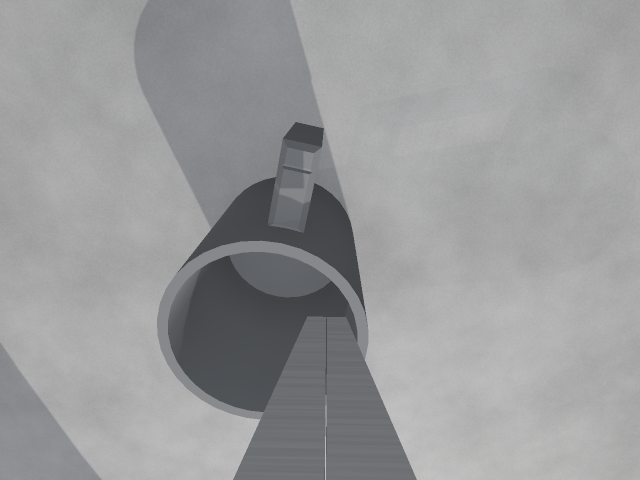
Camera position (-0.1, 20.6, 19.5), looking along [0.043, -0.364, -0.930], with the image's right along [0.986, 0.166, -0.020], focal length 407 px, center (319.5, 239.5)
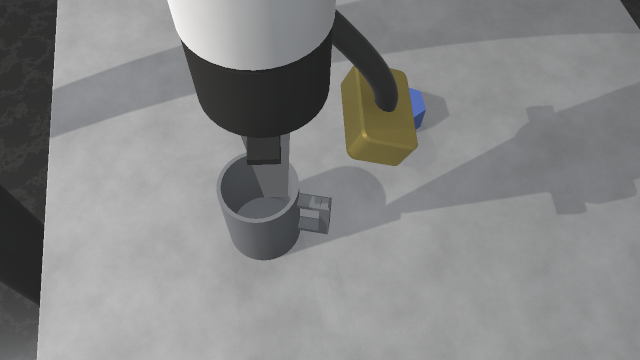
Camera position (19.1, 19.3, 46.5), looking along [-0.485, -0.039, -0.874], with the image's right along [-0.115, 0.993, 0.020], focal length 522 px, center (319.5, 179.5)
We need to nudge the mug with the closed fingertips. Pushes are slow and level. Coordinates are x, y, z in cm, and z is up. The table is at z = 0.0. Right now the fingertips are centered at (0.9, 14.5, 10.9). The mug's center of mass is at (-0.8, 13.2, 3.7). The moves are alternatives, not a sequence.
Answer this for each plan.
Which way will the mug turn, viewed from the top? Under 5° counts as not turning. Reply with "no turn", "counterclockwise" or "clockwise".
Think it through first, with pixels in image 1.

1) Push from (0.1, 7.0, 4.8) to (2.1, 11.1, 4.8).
Center of mass: (282, 260)
Path: (280, 394) to (341, 327)
Looking along the push, its line passes 3.6 cm right of the center of mass.
Pushing on the right turns it counterclockwise.
Answer: counterclockwise

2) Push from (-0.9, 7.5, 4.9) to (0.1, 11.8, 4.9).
Center of mass: (282, 260)
Path: (261, 384) to (297, 307)
Looking along the push, its line passes 1.3 cm right of the center of mass.
Pushing on the right turns it counterclockwise.
Answer: counterclockwise

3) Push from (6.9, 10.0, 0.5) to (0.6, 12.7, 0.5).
Center of mass: (282, 260)
Path: (423, 312) to (314, 248)
The line of the push goes through the center of mass.
That leaves almost no lever to turn it.
Answer: no turn

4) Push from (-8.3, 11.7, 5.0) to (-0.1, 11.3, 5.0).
Center of mass: (282, 260)
Path: (89, 278) to (290, 317)
Looking along the push, its line passes 1.9 cm right of the center of mass.
Pushing on the right turns it counterclockwise.
Answer: counterclockwise
